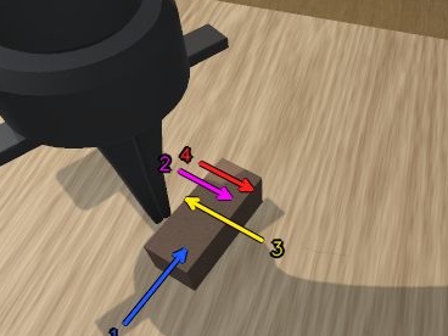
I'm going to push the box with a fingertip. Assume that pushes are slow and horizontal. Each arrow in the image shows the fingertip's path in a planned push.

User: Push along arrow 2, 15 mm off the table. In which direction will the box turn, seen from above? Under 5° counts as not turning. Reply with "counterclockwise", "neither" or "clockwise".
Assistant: clockwise
